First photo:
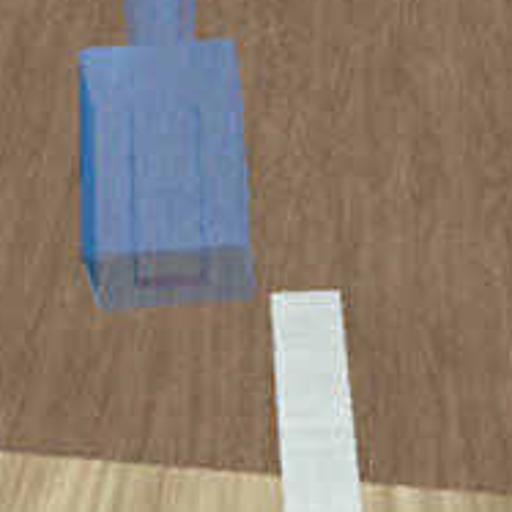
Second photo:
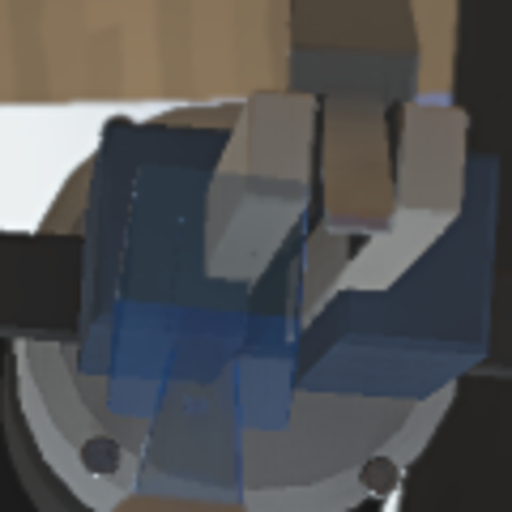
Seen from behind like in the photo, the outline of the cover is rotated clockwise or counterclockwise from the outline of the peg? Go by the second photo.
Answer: clockwise
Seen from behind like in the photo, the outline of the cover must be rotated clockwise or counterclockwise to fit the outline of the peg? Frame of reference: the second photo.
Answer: counterclockwise
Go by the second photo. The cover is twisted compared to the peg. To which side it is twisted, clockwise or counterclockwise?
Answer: Clockwise
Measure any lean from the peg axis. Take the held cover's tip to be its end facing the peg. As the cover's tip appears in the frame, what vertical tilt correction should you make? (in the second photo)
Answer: Tip tilted down
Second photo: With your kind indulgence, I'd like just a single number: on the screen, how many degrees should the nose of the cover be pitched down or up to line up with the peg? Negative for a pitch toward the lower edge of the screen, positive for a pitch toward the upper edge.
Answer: -15°
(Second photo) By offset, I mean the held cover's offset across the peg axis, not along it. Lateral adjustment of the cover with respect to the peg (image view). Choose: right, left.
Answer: Right
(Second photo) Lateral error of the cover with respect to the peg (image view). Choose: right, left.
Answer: Left
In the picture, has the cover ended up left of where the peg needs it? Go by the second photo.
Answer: Yes
